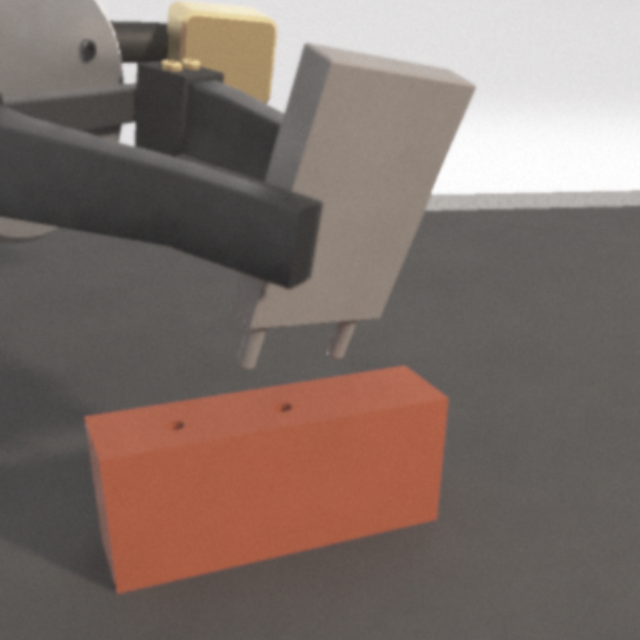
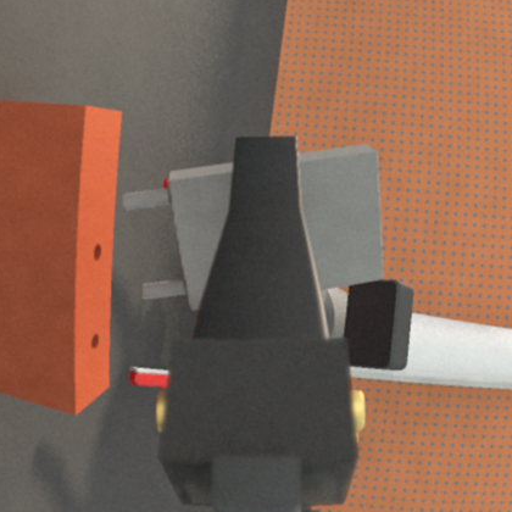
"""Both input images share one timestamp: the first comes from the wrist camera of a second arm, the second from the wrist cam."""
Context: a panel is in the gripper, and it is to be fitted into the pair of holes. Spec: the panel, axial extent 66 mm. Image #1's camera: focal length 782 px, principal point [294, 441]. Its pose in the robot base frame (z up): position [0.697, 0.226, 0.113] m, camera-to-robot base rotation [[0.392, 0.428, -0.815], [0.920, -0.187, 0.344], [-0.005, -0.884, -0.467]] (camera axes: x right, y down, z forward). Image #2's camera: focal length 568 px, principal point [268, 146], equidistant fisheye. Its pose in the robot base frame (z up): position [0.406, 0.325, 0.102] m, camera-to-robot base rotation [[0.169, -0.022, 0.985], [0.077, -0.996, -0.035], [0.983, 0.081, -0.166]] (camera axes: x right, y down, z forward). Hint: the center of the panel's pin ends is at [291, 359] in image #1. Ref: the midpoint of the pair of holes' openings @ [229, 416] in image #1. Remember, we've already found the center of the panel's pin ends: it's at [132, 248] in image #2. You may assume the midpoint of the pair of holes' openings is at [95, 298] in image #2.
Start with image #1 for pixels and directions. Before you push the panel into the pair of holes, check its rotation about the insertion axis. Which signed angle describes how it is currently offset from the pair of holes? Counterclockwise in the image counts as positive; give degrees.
+14.3°
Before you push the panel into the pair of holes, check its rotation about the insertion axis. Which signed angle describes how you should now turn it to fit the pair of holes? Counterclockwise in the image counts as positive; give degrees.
-14.3°
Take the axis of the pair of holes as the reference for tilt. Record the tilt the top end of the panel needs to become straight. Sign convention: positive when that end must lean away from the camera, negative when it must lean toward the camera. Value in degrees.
11.1°
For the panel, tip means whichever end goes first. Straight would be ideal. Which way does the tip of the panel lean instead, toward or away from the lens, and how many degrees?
Away from the lens, 11.1°
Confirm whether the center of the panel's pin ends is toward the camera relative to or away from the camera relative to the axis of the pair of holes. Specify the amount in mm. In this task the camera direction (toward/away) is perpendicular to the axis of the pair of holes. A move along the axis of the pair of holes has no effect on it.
away, 6 mm
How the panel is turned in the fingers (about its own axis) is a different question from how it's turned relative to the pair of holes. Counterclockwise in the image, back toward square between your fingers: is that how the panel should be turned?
Yes
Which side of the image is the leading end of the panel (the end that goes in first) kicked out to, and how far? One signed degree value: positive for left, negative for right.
16.7°
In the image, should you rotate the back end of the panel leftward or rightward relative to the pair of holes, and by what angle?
Leftward, 16.7°
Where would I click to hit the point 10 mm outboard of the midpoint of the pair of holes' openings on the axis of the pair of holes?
[227, 375]
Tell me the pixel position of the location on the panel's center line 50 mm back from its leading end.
[366, 148]
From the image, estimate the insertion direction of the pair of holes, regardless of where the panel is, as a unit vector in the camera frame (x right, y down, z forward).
[0.00, 0.88, 0.47]
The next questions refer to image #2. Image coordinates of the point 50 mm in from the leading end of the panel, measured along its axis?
[320, 221]
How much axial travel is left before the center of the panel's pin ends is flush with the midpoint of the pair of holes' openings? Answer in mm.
11 mm
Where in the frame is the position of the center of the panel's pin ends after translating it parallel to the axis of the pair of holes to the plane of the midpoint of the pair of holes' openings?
[95, 242]
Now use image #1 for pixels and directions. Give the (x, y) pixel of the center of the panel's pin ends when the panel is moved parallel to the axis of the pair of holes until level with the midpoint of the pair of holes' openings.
[291, 402]
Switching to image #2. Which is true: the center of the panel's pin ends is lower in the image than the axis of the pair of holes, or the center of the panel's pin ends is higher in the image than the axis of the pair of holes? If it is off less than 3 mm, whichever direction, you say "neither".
higher
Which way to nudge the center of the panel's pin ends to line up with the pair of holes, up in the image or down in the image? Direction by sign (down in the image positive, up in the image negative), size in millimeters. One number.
+15
